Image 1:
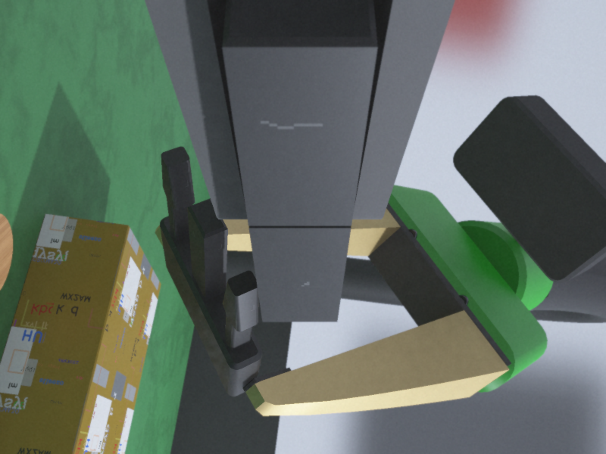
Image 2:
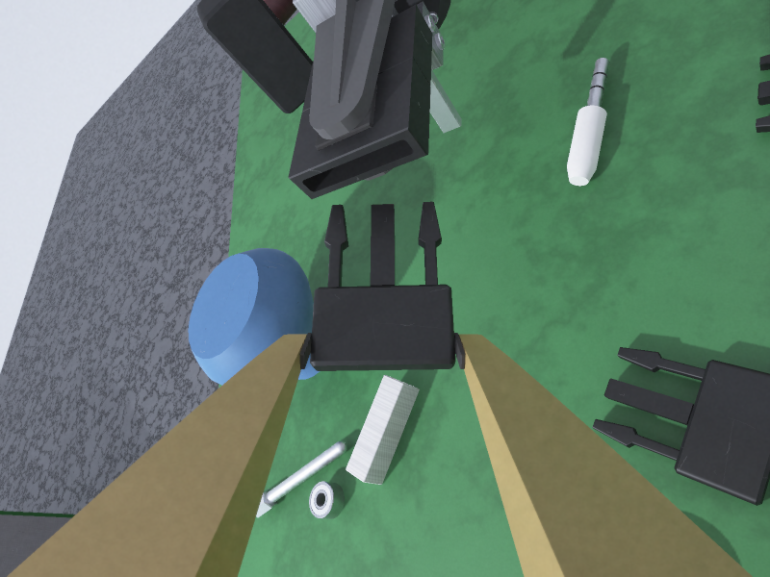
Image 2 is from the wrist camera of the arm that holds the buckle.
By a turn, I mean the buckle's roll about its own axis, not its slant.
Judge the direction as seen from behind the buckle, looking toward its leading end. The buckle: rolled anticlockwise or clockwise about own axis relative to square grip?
Anticlockwise
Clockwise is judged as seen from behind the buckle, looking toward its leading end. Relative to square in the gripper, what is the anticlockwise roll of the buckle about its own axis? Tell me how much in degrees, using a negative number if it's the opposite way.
3.2
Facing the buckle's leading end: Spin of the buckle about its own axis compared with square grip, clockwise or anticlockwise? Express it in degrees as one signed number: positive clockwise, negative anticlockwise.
3.2
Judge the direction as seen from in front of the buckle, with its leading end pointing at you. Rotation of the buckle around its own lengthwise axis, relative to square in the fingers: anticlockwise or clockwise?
Clockwise
